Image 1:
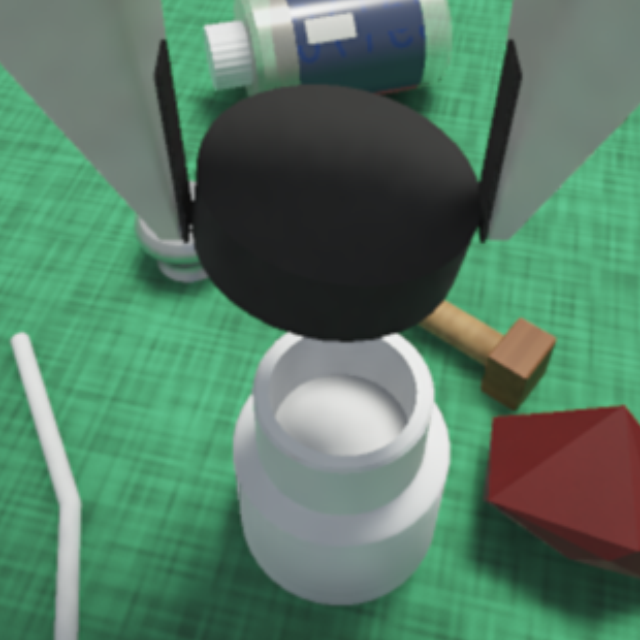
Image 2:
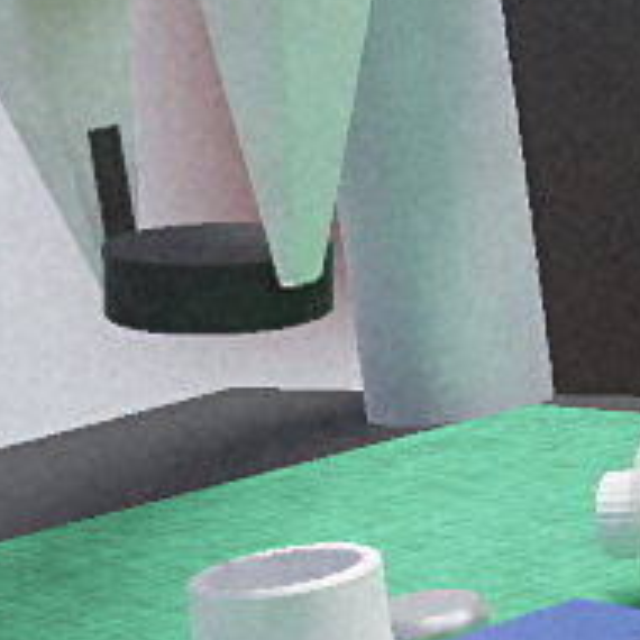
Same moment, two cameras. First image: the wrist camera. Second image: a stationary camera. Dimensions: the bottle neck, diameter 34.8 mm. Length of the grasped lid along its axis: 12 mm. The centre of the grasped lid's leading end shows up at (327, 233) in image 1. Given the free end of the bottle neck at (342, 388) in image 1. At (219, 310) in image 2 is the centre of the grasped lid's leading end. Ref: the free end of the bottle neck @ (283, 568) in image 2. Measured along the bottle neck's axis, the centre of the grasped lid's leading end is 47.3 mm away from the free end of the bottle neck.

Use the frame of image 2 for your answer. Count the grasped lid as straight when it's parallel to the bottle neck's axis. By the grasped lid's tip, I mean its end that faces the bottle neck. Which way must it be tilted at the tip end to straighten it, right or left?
right

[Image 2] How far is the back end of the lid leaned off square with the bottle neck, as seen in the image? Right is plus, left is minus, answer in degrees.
6°

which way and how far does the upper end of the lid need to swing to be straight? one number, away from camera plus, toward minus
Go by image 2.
+6°

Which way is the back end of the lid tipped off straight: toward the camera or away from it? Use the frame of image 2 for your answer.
The back end is tipped toward the camera.
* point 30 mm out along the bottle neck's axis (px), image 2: (261, 402)
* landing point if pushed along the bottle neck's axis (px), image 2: (255, 573)

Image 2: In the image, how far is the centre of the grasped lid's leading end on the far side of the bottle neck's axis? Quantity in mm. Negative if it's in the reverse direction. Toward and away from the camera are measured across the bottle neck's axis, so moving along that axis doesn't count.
0.0
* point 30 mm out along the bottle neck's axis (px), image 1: (346, 288)
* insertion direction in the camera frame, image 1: [0.00, 0.68, 0.73]
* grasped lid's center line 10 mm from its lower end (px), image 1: (338, 185)
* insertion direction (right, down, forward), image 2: [0.13, 0.99, 0.05]
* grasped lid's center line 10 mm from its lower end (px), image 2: (218, 254)
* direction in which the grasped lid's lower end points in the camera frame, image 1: [-0.16, 0.68, 0.72]

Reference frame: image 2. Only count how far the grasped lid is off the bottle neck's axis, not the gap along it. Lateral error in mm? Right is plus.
-5.0 mm
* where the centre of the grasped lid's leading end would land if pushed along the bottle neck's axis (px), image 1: (325, 405)

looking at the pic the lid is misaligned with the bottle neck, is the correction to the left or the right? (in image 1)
to the right

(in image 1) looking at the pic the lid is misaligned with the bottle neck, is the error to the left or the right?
to the left

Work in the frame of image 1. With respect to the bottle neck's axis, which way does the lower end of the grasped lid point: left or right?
left

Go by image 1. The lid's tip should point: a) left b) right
b
